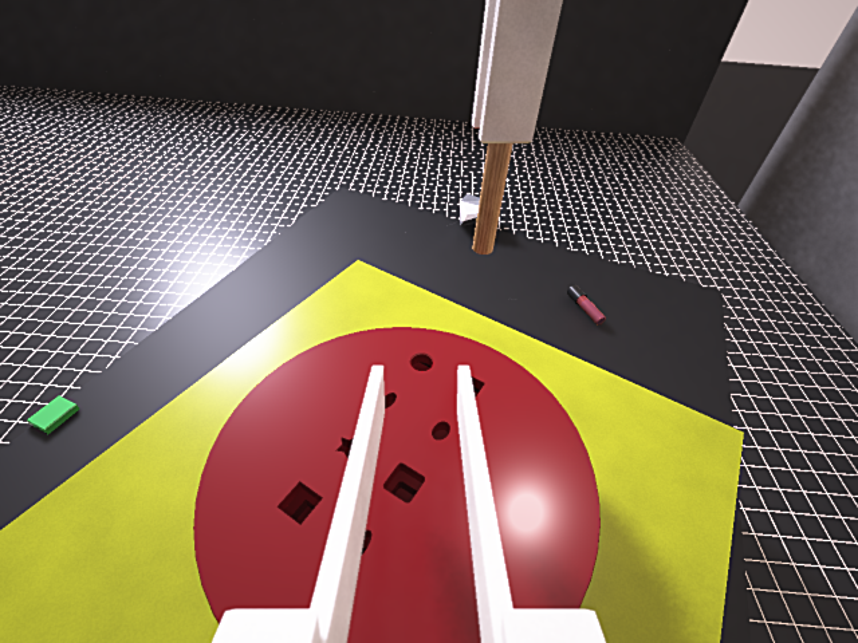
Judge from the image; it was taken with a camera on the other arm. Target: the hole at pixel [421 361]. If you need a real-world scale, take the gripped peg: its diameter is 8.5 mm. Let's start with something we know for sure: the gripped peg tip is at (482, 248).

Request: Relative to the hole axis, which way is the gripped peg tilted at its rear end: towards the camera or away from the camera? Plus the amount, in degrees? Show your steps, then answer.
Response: Tip at (482, 248)
30 mm back along its center line: (493, 181)
If it were straight, that would be at (493, 181)
The difference has a component of 0.4 px towards the camera
At about 1.23 px/mm, that's 0.4 / 1.23 = 0.3 mm
Its rear end leans asin(0.3 / 30) = 1° that way, so its tip points away from the camera
=> towards, 1°

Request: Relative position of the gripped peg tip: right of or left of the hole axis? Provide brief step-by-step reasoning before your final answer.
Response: Tip at (482, 248), hole at (421, 361)
Gap along the axis ≈ 48.5 mm
Pushed straight in, it lands at (469, 329)
Its miss has a component of 43.4 px right
Scale that way ≈ 2.09 px/mm
Offset = 43.4 / 2.09 = 20.8 mm
=> right

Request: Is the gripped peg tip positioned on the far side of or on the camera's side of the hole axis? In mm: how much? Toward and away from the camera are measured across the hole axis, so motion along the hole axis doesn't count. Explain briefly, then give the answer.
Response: Tip at (482, 248), hole at (421, 361)
Gap along the axis ≈ 48.5 mm
Pushed straight in, it lands at (469, 329)
Its miss has a component of 37.4 px away from the camera
Scale that way ≈ 1.53 px/mm
Offset = 37.4 / 1.53 = 24.4 mm
=> far side, 24.4 mm

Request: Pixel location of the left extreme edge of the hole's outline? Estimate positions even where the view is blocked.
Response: (411, 360)

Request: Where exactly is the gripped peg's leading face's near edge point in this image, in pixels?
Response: (482, 254)

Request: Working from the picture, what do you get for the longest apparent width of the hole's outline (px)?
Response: 22 px

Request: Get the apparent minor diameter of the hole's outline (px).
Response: 17 px

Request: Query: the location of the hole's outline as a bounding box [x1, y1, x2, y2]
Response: [410, 353, 432, 370]

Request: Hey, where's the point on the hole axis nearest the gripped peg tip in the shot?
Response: (427, 279)
